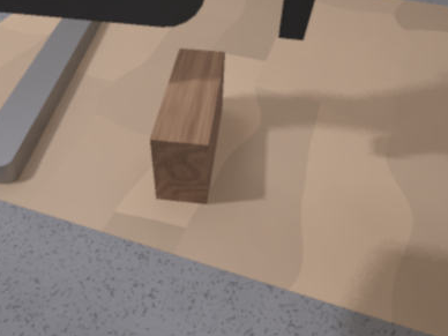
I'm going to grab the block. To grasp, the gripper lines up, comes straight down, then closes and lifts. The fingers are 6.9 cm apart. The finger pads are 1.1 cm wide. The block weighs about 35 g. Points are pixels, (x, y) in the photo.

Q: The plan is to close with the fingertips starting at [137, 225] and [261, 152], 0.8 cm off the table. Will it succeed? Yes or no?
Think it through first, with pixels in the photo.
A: Way in: clear.
The fingers overlap it by 2.9 cm from their tips.
They only catch its edge, so the first finger pushes it aside.
Answer: No
